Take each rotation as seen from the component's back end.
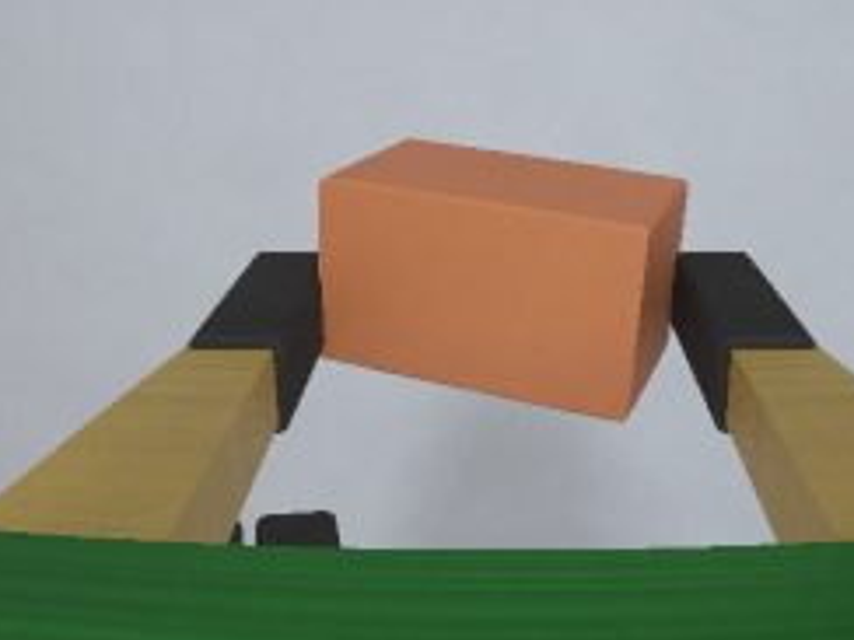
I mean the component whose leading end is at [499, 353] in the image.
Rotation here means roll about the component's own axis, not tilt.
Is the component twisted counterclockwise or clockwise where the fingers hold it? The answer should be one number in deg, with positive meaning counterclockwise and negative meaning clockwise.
-19
